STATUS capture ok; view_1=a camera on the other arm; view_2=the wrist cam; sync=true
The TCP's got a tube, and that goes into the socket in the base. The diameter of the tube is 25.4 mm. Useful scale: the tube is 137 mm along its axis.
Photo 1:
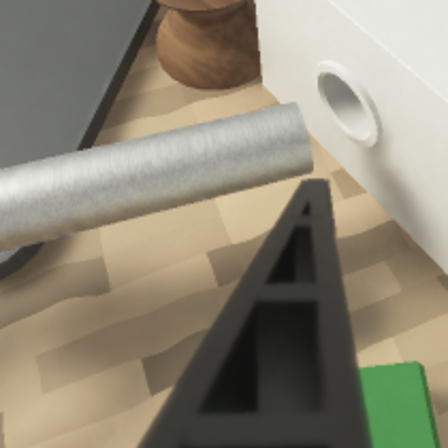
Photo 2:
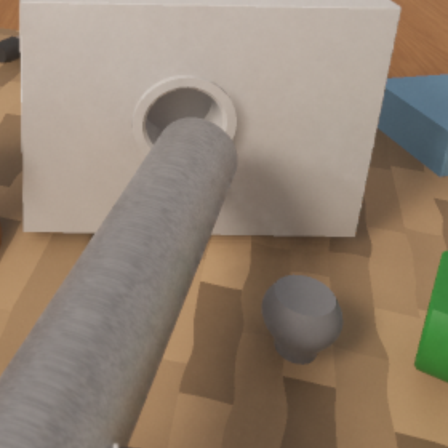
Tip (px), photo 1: [302, 137]
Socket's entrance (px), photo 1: [343, 106]
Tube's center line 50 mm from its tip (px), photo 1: [156, 172]
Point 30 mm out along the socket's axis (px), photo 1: [276, 152]
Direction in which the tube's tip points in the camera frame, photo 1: [0.96, -0.22, 0.19]
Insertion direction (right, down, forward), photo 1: [0.77, -0.50, 0.39]
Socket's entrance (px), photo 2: [184, 125]
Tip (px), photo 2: [196, 155]
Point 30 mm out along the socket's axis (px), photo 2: [199, 173]
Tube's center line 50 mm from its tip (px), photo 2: [148, 247]
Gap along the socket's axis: 19.4 mm
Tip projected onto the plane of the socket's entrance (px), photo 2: [187, 125]
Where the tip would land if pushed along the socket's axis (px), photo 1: [344, 108]

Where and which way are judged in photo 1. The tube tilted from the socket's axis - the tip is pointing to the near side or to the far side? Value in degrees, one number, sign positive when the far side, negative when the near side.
-10

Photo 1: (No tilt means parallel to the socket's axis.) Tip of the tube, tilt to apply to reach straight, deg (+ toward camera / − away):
-10°

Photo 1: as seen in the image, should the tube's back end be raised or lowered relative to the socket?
it should be lowered.

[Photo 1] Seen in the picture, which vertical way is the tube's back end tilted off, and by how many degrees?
Up, 21°
